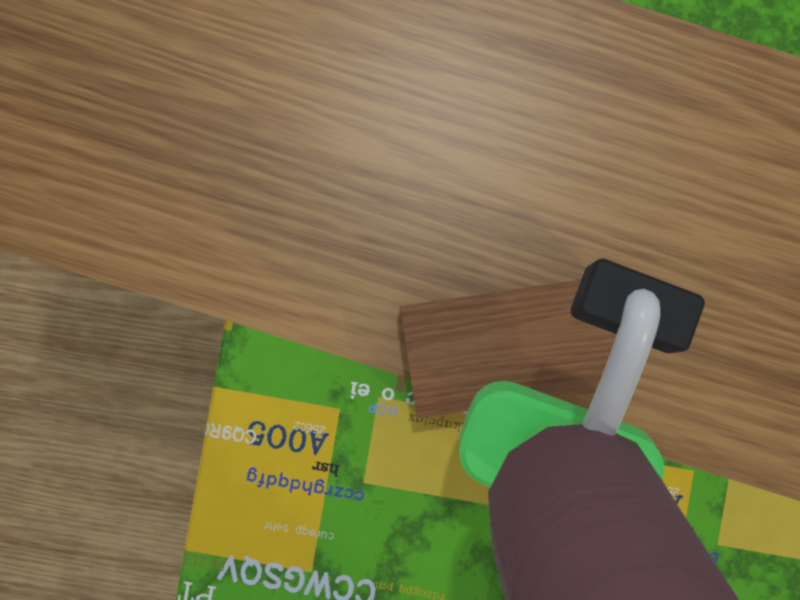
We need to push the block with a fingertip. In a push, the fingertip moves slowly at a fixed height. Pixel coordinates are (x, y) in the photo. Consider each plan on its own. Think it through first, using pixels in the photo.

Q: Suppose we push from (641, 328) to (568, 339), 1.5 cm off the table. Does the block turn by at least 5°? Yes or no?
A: Center of mass: (508, 346)
Looking along the push, its line passes 0.1 cm left of the center of mass.
That leaves almost no lever to turn it.
Answer: No

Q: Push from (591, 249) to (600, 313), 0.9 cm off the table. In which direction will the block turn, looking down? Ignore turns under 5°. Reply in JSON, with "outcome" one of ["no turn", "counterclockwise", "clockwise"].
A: Center of mass: (508, 346)
Looking along the push, its line passes 5.7 cm left of the center of mass.
Pushing on the left turns it clockwise.
Answer: {"outcome": "clockwise"}

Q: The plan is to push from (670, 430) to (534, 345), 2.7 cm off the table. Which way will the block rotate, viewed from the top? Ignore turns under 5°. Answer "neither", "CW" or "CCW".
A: Center of mass: (508, 346)
Looking along the push, its line passes 0.8 cm right of the center of mass.
Pushing on the right turns it counterclockwise.
Answer: CCW

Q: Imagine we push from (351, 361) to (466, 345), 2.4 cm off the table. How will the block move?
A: Center of mass: (508, 346)
Looking along the push, its line passes 0.4 cm left of the center of mass.
That leaves almost no lever to turn it.
Answer: It slides along with almost no turn.

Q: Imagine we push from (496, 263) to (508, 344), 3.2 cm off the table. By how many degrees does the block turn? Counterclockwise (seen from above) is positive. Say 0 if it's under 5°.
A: Center of mass: (508, 346)
Looking along the push, its line passes 0.1 cm right of the center of mass.
That leaves almost no lever to turn it.
Answer: 0
